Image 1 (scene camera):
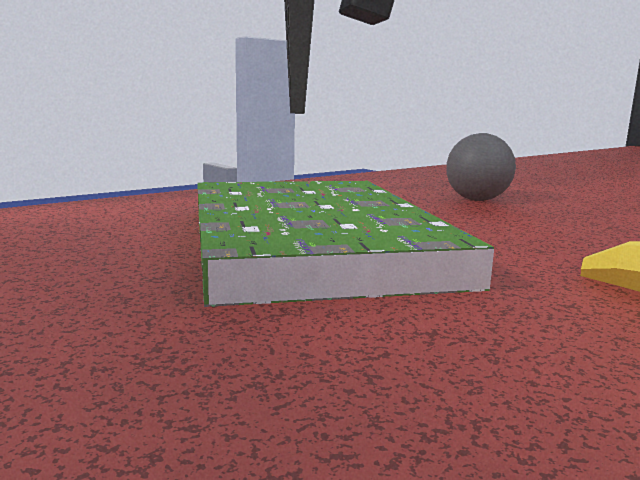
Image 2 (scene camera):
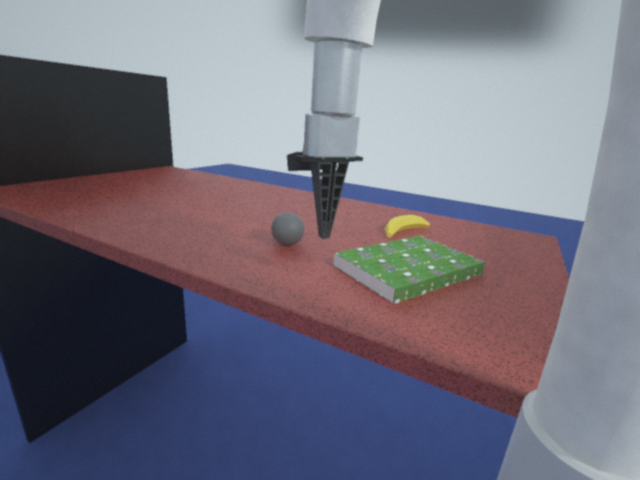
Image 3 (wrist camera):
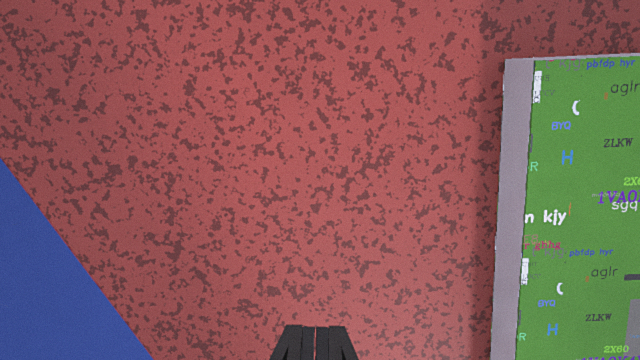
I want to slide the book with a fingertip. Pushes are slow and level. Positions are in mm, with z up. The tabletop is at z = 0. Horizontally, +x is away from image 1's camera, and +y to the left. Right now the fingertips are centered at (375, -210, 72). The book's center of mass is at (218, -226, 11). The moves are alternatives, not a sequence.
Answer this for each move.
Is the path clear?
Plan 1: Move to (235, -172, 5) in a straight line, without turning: No
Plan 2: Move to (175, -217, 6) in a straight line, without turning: No
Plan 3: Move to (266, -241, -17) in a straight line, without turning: No
